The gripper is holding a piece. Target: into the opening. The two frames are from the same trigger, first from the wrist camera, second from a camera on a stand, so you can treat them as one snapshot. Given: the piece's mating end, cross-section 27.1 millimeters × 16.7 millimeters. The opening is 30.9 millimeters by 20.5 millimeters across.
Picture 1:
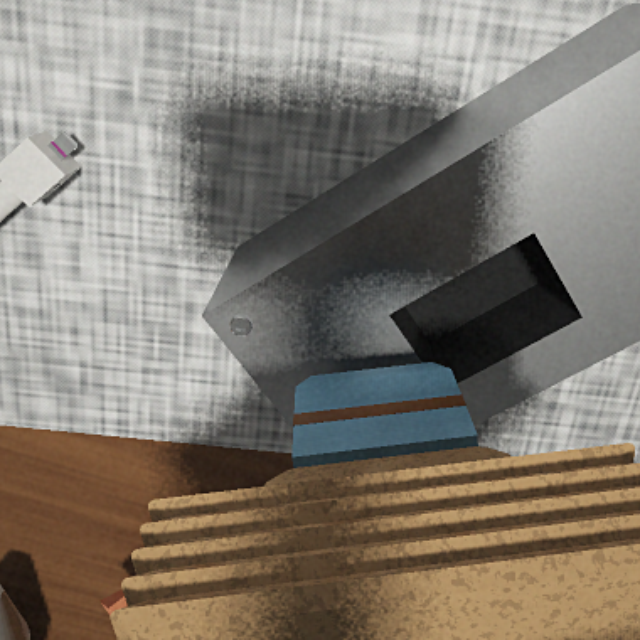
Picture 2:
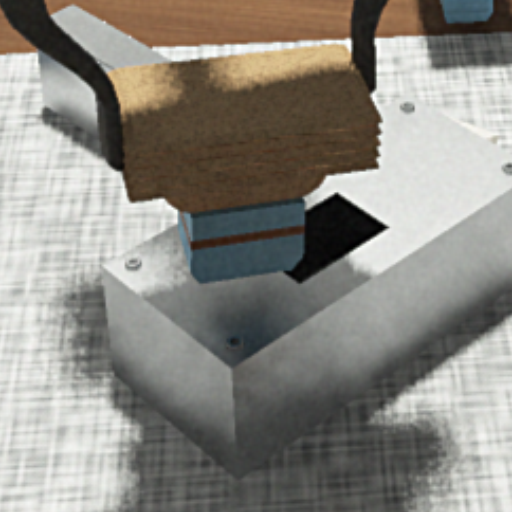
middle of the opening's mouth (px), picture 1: (485, 316)
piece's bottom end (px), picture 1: (374, 400)
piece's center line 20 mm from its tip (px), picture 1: (387, 483)
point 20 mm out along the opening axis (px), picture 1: (515, 377)
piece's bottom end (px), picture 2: (239, 258)
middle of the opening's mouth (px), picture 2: (319, 236)
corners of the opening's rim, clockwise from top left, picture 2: (246, 245), (336, 191), (390, 227), (299, 284)
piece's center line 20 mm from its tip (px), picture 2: (241, 193)
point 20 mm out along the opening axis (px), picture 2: (317, 173)
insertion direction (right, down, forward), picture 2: [-0.02, 0.88, 0.48]
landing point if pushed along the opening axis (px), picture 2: (240, 282)
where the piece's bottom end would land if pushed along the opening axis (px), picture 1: (372, 376)

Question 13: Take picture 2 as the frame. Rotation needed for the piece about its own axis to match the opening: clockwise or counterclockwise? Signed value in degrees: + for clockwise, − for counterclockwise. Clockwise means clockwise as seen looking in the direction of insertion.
-27

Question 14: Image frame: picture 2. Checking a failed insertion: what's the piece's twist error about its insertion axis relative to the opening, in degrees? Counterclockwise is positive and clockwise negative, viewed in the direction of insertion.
-27°

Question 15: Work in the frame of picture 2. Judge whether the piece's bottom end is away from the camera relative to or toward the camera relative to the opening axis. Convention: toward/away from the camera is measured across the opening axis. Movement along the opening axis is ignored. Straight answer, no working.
toward

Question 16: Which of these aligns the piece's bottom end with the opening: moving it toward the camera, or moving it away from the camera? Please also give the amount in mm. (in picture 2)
15.8 mm away

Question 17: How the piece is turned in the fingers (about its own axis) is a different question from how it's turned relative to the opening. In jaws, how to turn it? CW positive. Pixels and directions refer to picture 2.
-11°

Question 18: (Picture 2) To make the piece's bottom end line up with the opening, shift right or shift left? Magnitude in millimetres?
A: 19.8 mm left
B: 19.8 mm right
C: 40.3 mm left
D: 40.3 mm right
B

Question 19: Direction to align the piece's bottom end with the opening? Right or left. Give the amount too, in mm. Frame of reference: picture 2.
19.8 mm right

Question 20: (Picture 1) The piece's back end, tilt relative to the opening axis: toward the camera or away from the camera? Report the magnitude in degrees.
1° away
